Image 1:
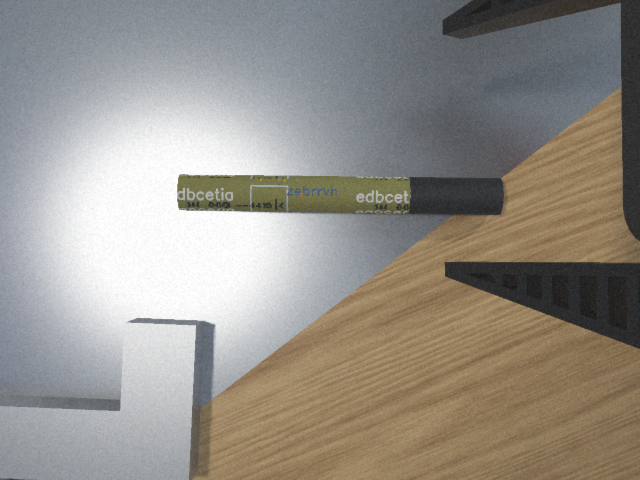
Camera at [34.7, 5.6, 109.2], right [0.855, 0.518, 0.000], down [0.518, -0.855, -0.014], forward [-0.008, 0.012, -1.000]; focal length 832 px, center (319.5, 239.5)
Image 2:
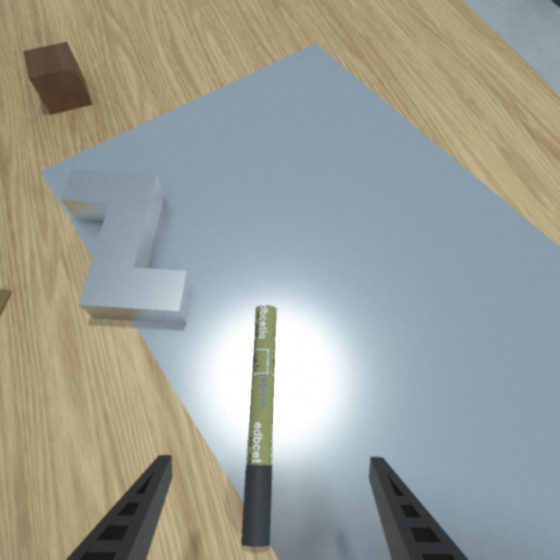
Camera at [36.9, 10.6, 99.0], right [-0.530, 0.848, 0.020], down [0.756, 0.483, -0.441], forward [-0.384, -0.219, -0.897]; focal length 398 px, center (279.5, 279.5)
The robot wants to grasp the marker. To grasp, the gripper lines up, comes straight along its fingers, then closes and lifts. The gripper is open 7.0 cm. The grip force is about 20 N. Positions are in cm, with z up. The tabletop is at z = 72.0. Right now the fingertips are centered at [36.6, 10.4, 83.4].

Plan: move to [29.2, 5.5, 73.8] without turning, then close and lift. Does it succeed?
No.

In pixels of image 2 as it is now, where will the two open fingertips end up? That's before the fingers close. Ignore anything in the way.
[216, 322] and [320, 323]
